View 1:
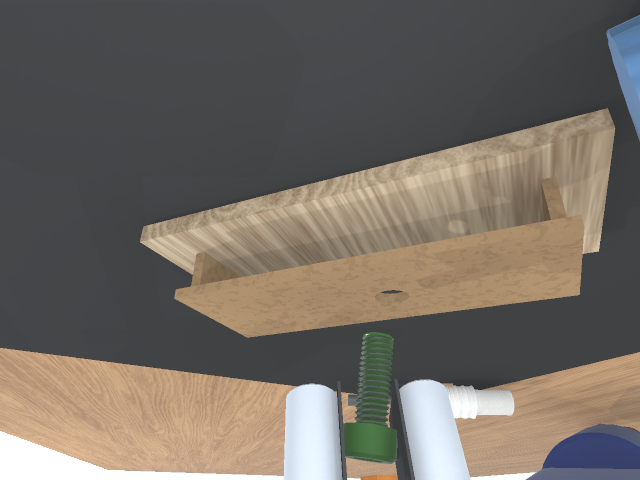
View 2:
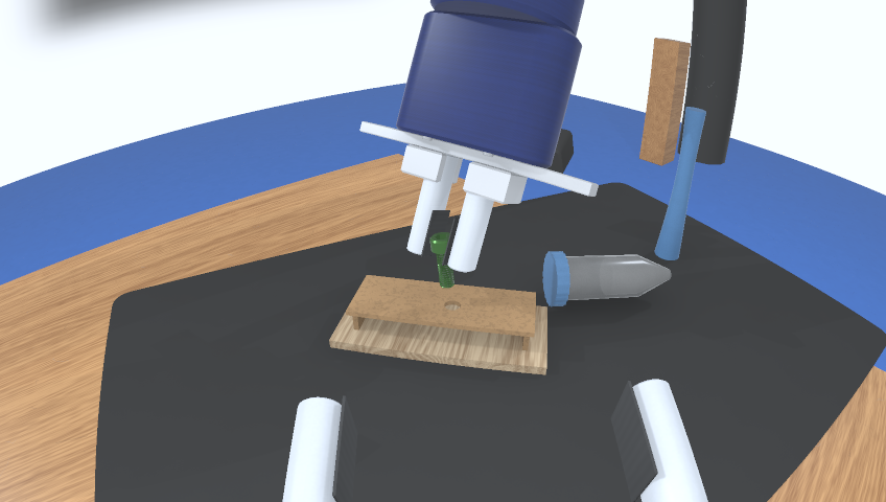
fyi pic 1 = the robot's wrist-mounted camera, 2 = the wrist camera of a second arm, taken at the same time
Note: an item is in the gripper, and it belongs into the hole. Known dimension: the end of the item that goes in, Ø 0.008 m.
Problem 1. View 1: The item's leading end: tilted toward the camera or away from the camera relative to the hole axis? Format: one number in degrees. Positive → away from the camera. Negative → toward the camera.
0
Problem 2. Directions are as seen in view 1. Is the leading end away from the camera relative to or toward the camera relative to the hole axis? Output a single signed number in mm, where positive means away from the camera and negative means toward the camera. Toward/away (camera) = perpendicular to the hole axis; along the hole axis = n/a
-1.4
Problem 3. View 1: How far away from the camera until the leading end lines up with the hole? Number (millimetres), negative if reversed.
+1.4
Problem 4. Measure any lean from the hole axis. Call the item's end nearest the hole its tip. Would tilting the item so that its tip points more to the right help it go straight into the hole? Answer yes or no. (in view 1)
no
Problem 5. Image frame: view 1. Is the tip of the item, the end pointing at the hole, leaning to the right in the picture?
Yes
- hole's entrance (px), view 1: (391, 296)
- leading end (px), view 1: (378, 336)
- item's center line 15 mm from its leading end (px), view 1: (373, 399)
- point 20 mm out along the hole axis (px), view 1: (396, 374)
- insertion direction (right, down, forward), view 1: [0.02, -0.87, 0.49]
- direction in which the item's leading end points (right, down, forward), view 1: [0.14, -0.87, 0.47]
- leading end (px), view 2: (447, 284)
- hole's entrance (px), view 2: (452, 305)
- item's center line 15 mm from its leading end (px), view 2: (444, 259)
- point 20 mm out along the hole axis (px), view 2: (453, 273)
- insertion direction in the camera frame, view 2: [-0.01, 0.87, 0.49]
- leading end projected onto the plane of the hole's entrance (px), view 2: (447, 301)
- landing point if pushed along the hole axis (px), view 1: (376, 295)
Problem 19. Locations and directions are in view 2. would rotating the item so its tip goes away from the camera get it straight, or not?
yes
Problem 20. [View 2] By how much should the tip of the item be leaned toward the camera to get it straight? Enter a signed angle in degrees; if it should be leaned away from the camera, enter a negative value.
-3°
